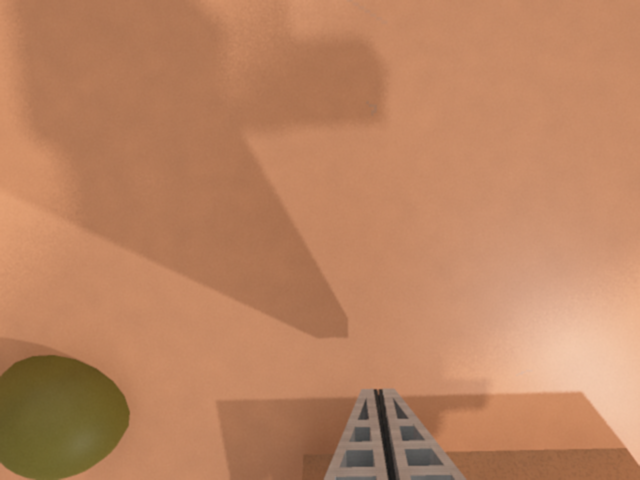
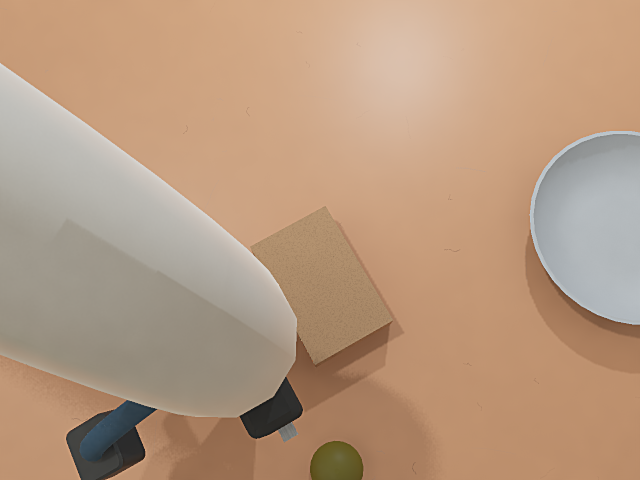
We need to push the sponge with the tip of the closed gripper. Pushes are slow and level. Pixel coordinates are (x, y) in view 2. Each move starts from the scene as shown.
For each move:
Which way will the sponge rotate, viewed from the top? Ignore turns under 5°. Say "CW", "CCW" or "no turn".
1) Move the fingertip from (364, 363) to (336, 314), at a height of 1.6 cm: no turn
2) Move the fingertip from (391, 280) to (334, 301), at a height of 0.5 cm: CW
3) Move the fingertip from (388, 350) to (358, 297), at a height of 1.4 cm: CCW
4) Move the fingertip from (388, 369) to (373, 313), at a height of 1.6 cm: CCW
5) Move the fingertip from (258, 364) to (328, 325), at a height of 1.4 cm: CCW
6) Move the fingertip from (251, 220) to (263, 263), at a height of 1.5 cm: CCW
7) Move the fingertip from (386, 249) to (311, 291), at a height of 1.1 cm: no turn
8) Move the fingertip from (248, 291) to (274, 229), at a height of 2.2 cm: CW
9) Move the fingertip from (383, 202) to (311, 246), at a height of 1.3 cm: CCW
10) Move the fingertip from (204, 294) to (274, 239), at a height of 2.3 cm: CW
